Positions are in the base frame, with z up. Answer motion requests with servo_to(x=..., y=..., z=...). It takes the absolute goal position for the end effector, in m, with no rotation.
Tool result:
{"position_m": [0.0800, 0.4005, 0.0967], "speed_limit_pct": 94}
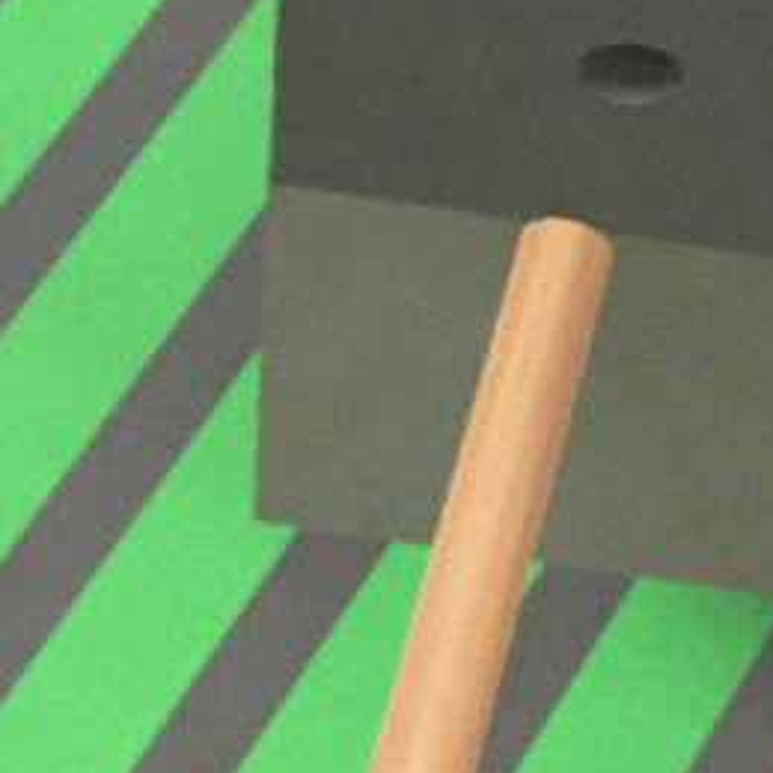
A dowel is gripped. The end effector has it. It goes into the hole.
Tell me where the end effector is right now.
[0.0800, 0.4005, 0.0967]
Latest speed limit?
94%
